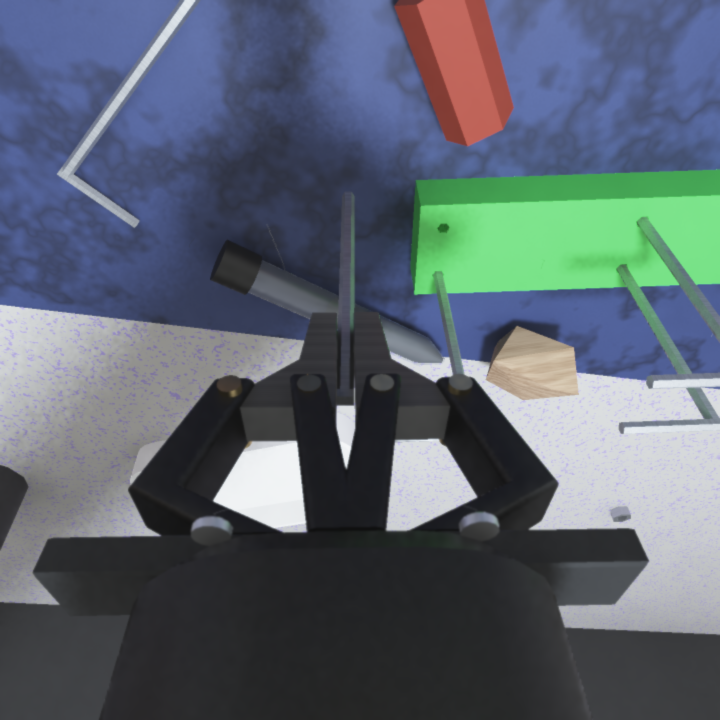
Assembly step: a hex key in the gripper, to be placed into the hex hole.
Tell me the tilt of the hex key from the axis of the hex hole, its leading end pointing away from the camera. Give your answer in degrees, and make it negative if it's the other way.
-1
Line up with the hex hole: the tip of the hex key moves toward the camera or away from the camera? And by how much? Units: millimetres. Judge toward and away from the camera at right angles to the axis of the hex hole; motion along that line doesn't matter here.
Away, 26.2 mm
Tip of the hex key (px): (348, 195)
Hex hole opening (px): (443, 228)
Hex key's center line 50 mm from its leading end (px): (346, 303)
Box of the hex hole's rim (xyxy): [437, 224, 449, 233]
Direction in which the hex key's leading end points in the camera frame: [-0.01, -0.76, 0.65]
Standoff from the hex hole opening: 12.0 mm
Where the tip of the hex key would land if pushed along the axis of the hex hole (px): (347, 176)
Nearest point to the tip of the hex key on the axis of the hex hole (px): (448, 248)
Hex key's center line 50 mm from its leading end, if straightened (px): (350, 300)
